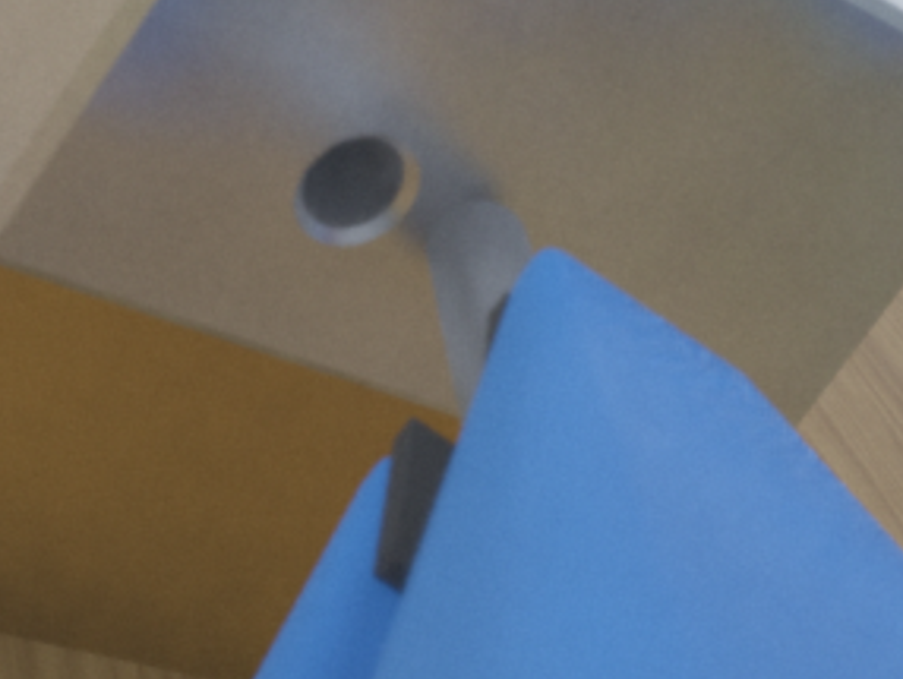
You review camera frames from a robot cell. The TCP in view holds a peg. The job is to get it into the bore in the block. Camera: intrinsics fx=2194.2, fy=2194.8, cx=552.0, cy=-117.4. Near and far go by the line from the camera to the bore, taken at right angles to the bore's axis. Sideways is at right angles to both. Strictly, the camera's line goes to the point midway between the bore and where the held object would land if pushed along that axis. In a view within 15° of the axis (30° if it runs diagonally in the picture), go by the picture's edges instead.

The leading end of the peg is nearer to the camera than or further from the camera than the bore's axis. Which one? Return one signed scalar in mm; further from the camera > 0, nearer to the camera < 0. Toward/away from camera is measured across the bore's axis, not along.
+9.8

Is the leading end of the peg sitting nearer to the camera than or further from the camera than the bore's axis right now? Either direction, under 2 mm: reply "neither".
Further

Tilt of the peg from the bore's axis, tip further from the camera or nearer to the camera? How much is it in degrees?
Further, 21°

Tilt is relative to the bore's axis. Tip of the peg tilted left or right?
Right

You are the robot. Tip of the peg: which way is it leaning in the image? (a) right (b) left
a
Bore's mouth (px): (357, 190)
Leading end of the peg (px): (477, 248)
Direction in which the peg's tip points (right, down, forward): [-0.14, -0.23, 0.96]
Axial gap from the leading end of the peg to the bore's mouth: 1.6 mm
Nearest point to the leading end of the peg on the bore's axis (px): (365, 202)
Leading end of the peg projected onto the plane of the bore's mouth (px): (469, 236)
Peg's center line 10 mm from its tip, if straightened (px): (530, 328)
